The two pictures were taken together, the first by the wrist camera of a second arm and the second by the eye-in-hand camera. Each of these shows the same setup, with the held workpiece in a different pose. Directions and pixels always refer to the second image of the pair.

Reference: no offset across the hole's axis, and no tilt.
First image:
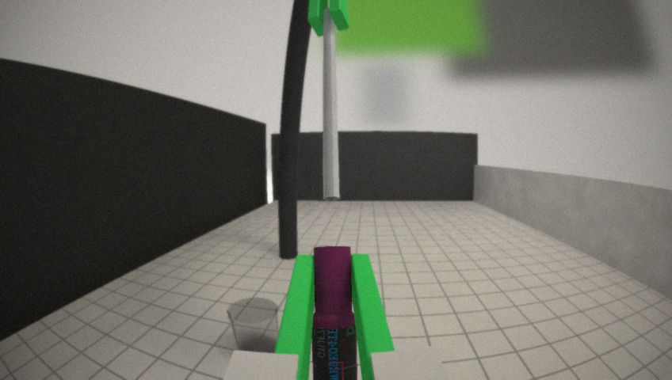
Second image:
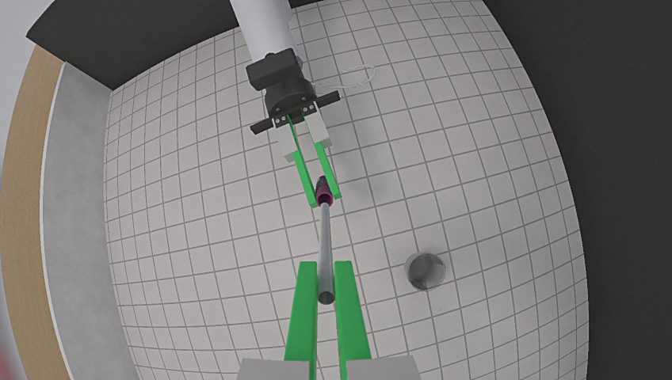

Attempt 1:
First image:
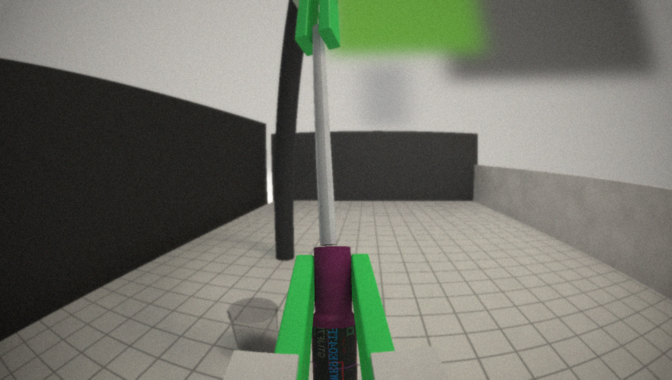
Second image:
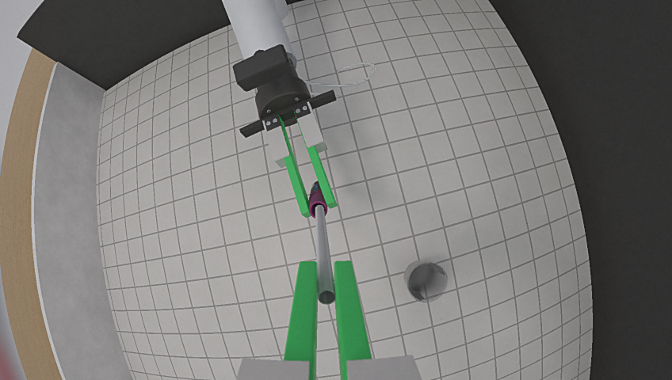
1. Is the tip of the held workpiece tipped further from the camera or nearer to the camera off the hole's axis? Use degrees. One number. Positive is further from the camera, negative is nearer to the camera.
2
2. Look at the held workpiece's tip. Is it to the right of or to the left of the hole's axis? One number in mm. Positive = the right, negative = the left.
1.3
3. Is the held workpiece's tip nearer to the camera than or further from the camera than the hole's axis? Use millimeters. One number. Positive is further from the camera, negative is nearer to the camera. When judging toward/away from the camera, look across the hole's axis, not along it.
-1.4

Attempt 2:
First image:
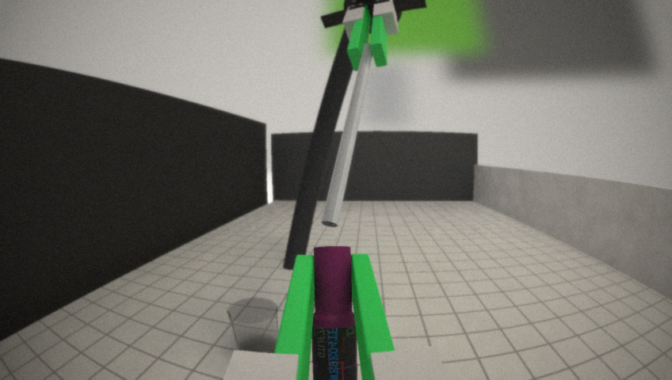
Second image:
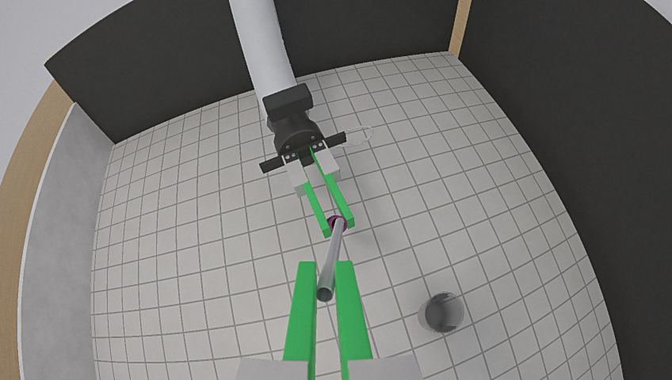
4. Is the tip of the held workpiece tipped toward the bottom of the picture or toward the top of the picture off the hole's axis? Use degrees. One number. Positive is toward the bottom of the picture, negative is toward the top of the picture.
-14
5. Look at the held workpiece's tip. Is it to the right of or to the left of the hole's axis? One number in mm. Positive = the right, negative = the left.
0.1
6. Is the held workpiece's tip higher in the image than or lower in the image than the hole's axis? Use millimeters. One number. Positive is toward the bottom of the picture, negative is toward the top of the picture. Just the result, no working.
-2.8

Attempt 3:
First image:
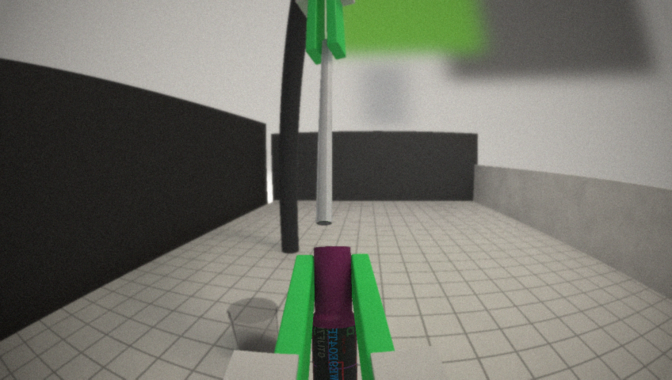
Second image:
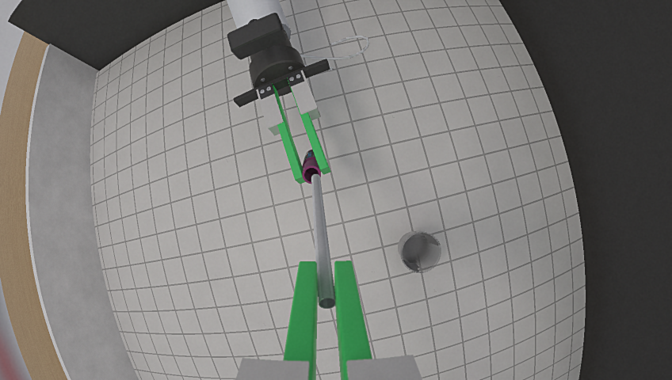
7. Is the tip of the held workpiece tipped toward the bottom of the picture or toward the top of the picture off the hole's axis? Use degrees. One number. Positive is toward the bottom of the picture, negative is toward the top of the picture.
-8
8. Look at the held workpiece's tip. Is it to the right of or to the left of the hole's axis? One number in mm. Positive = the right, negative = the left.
4.2
